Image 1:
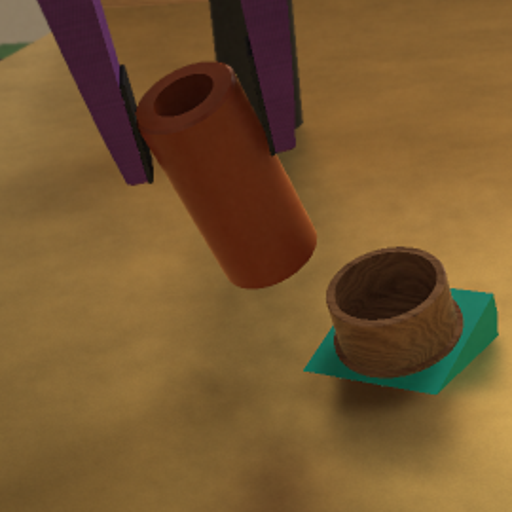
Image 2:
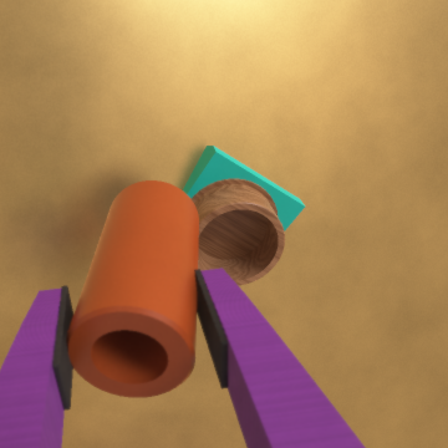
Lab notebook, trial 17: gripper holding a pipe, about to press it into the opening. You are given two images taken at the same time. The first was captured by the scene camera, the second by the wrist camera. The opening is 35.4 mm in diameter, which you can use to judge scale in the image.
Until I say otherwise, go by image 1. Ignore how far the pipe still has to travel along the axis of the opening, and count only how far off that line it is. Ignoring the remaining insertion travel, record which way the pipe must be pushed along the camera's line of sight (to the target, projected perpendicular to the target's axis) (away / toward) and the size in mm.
Toward, 22.5 mm
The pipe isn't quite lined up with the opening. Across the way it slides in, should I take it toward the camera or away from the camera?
toward
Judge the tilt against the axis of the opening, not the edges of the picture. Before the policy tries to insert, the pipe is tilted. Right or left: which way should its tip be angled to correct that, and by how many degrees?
Left, 8 degrees
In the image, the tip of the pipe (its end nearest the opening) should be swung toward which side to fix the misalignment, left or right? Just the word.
left
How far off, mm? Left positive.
34.0 mm
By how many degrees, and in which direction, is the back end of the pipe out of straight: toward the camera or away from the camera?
3°, toward the camera
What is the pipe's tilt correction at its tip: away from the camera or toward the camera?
The tip needs 3° toward the camera.
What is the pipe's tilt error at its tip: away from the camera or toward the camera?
The tip is off by 3° away from the camera.
